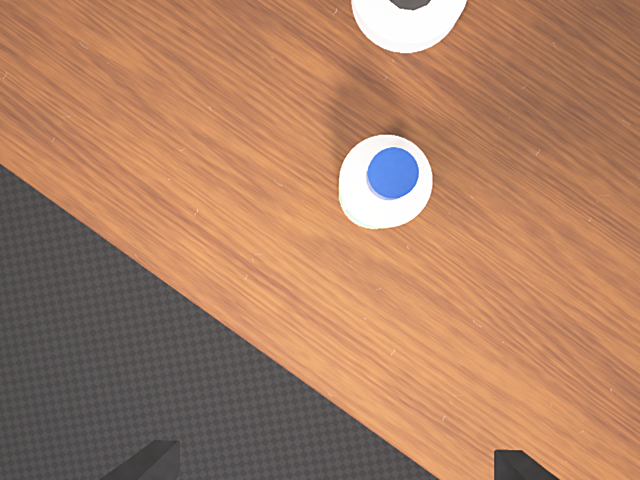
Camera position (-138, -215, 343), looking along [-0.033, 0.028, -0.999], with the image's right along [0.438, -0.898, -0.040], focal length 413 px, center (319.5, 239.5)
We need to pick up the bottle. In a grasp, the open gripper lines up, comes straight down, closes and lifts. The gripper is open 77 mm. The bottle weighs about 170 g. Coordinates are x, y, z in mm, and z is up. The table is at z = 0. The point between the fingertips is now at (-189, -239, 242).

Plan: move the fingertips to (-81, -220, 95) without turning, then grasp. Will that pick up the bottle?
No.

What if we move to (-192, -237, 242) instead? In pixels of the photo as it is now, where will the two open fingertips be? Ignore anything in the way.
(166, 463) and (479, 473)

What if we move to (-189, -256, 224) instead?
(255, 448) and (524, 456)
